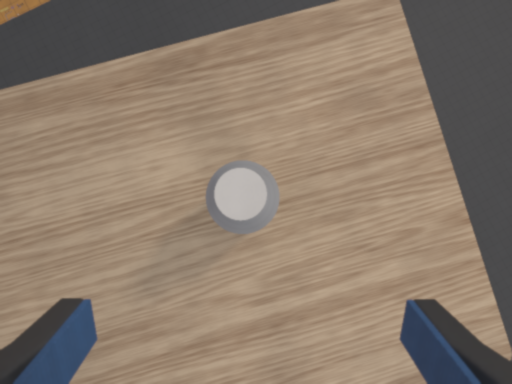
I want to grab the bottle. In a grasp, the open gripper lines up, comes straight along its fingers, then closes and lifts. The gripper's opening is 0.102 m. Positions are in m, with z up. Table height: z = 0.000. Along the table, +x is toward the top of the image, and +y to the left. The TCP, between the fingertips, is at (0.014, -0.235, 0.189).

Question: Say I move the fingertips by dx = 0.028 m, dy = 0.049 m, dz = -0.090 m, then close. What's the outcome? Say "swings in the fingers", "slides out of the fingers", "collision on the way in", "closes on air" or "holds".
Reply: collision on the way in

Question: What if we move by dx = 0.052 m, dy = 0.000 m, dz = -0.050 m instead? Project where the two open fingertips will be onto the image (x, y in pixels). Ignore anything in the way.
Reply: (149, 176) and (349, 178)

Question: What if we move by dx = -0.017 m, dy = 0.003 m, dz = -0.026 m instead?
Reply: (119, 337) and (364, 337)
